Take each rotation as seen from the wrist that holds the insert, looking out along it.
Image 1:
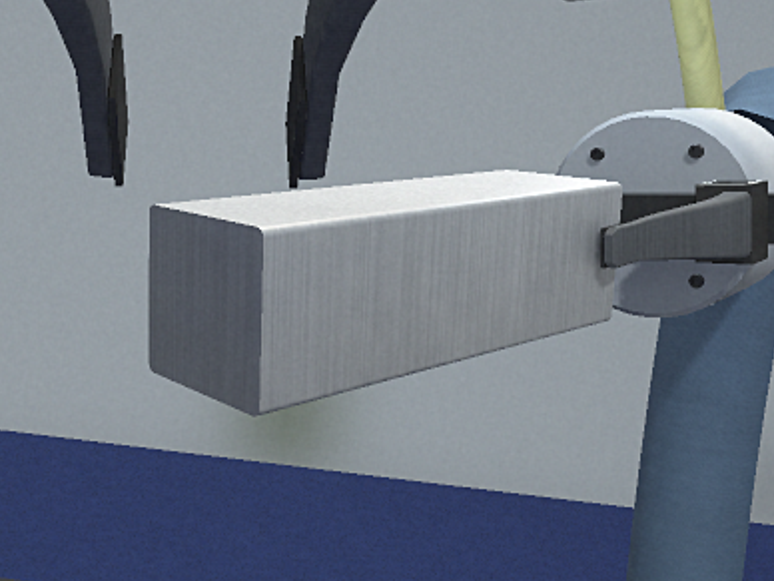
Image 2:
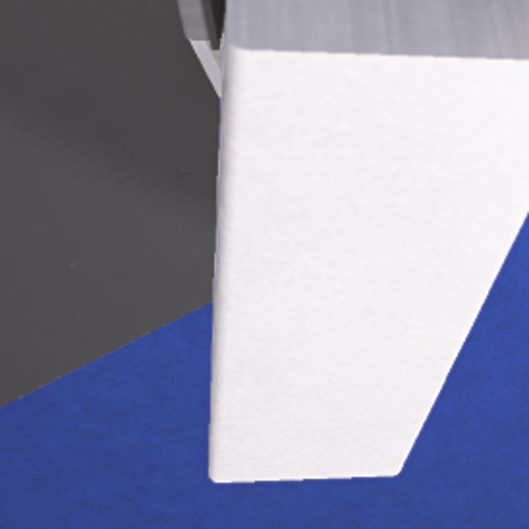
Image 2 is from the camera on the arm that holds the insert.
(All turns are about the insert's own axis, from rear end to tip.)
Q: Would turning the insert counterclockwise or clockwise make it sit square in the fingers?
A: clockwise
